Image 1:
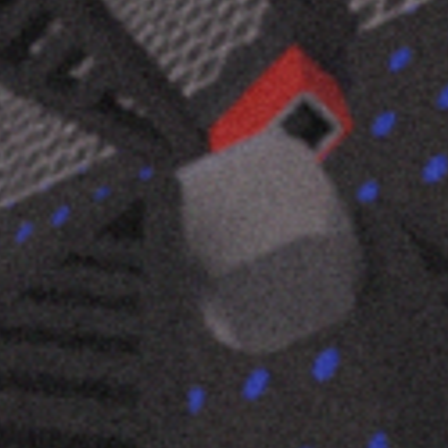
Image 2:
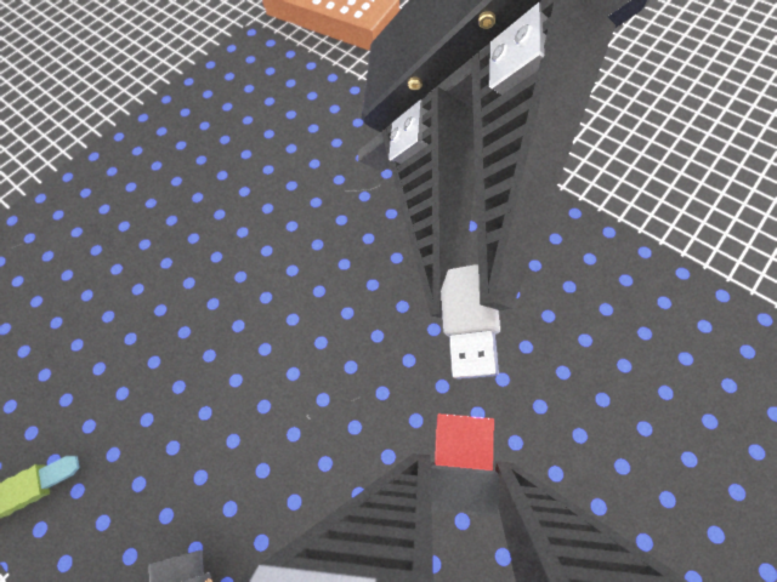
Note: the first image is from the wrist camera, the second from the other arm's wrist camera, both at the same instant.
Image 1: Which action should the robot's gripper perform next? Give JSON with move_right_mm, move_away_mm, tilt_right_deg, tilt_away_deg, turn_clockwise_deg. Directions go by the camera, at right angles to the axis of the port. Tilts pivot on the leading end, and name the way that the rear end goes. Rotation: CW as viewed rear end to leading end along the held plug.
{"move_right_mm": 5.3, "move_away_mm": 3.4, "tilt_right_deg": -5, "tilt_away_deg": 4, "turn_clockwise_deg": -23}
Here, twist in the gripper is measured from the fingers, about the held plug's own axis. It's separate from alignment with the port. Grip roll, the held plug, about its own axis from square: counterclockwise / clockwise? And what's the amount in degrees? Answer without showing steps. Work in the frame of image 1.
counterclockwise, 29°
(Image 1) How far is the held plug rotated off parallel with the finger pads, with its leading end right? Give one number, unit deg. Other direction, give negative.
-4
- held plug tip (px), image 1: (236, 166)
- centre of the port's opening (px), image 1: (283, 150)
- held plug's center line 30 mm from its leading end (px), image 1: (284, 288)
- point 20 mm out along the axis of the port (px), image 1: (300, 233)
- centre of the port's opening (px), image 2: (464, 416)
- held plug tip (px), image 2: (475, 376)
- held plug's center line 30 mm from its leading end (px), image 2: (467, 273)
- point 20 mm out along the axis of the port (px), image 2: (467, 346)
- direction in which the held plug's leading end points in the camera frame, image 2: [0.03, 0.95, -0.30]
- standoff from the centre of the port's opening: 0.0107 m
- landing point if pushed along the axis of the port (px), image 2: (474, 417)
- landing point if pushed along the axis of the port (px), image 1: (231, 126)
